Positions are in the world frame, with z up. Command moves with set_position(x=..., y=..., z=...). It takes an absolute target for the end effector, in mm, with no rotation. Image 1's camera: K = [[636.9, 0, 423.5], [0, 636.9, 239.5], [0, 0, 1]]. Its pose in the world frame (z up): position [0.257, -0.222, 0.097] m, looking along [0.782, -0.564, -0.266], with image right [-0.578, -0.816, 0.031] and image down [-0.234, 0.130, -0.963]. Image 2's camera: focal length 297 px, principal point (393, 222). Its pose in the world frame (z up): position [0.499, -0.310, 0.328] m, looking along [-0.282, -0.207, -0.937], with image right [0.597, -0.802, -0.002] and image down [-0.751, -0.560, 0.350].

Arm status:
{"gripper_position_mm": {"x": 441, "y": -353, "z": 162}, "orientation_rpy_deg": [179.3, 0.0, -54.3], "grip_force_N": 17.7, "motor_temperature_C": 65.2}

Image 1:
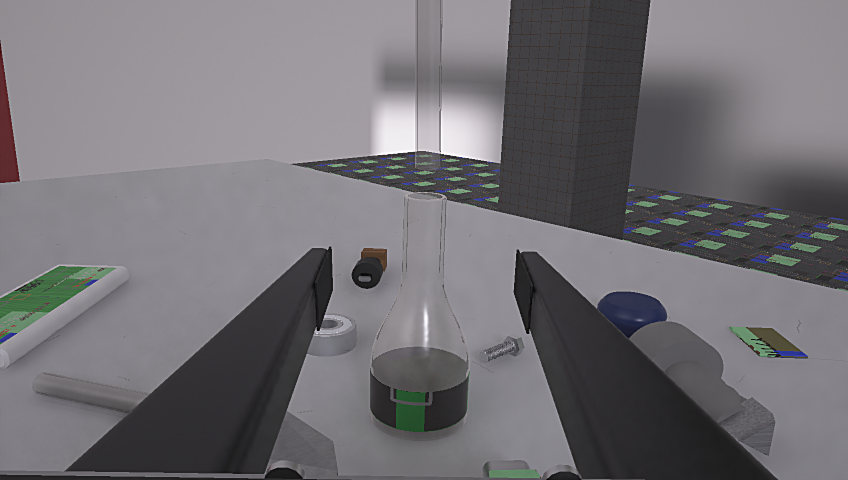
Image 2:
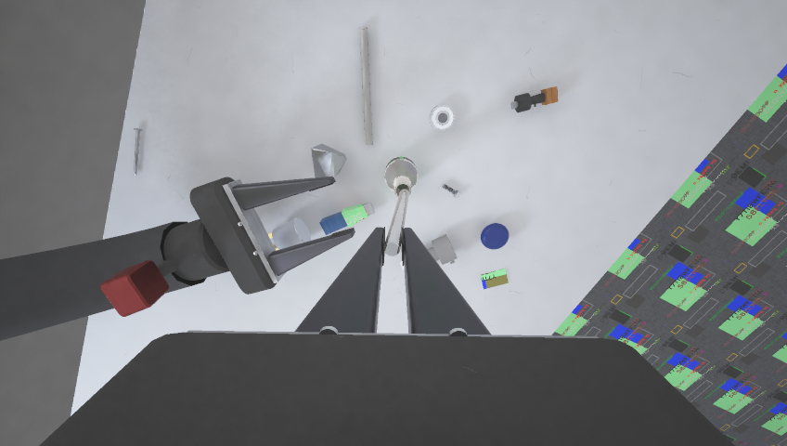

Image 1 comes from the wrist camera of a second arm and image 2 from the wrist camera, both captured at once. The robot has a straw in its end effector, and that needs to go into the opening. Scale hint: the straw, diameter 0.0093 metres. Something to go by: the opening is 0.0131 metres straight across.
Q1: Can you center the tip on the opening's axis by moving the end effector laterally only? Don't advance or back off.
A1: set_position(x=441, y=-352, z=162)
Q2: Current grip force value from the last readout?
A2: 17.7 N
